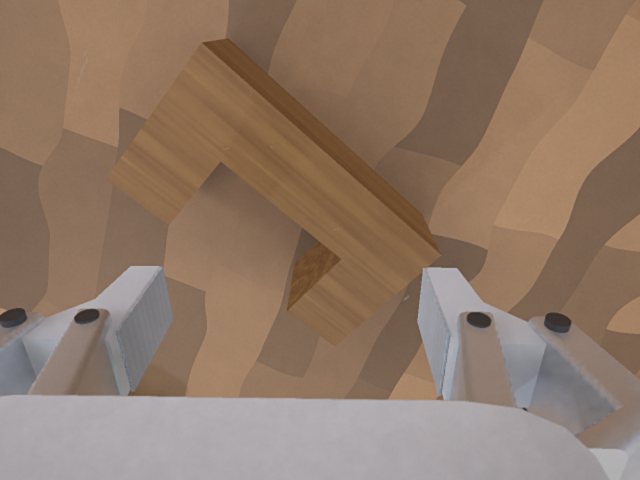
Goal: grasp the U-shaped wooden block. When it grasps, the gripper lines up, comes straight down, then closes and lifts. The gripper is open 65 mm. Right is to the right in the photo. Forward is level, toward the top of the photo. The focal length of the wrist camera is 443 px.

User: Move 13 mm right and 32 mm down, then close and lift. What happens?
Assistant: It's held firmly, and lifts cleanly.

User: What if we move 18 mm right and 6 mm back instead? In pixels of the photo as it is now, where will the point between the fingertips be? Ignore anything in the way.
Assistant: (361, 316)

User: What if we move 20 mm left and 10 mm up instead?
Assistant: (204, 317)

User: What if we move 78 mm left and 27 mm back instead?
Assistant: (25, 368)

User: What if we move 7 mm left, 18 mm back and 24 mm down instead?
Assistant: (280, 298)
